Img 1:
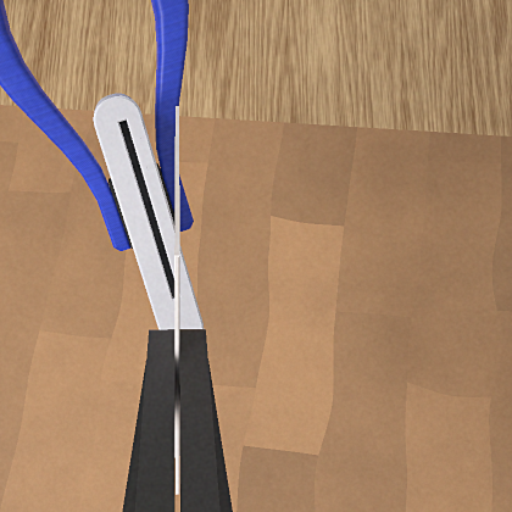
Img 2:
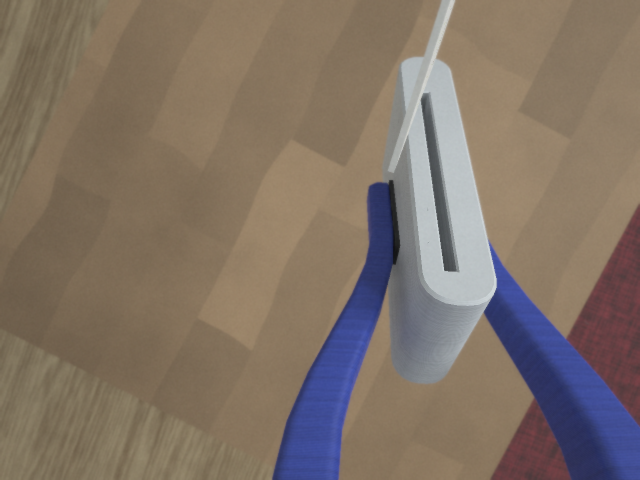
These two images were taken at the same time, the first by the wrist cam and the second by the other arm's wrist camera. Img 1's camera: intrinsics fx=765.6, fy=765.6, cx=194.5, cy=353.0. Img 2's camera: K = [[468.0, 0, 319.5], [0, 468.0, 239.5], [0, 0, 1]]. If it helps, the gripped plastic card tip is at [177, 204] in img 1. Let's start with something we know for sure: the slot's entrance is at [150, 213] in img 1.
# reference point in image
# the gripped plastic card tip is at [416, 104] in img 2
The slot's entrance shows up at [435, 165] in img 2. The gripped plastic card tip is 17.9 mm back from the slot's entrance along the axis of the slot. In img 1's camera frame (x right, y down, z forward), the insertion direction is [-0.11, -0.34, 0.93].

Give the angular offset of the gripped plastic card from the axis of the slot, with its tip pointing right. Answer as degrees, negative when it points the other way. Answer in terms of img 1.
5.0
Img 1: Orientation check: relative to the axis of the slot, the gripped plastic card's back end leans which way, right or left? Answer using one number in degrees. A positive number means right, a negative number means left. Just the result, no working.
-5.0
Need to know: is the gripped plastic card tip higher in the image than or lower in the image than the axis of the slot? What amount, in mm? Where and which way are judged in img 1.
5.4 mm higher
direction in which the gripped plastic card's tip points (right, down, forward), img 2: [-0.18, 0.75, 0.64]
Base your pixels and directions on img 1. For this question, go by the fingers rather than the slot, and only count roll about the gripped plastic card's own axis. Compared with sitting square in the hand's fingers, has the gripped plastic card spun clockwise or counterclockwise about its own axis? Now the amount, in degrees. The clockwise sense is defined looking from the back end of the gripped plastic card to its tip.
0.0°
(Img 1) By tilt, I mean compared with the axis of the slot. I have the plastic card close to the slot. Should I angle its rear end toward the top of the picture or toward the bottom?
Top
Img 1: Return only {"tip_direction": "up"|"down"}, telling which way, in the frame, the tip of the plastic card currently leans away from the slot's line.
{"tip_direction": "up"}
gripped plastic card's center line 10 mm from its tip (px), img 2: [434, 50]
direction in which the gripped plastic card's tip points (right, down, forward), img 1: [-0.02, -0.56, 0.83]
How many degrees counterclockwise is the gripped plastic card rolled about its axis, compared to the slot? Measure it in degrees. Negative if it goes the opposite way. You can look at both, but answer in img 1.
-15.6
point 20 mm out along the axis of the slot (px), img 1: [154, 225]
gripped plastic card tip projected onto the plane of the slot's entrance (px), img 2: [401, 175]
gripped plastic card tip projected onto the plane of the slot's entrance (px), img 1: [171, 194]
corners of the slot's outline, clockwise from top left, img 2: [419, 91], [428, 92], [457, 269], [444, 269]
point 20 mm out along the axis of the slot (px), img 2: [458, 85]
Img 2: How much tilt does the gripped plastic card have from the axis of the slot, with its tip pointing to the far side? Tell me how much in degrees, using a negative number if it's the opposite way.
-13.7
